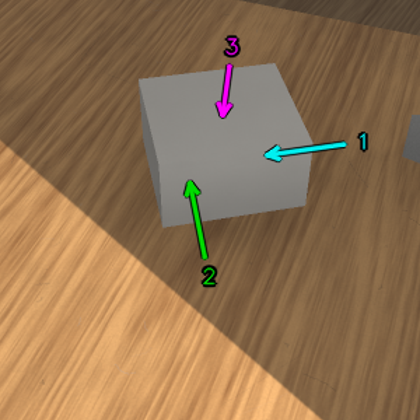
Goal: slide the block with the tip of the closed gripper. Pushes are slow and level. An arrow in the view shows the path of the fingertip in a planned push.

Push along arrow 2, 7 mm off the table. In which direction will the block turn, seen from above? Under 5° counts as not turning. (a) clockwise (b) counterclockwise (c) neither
a
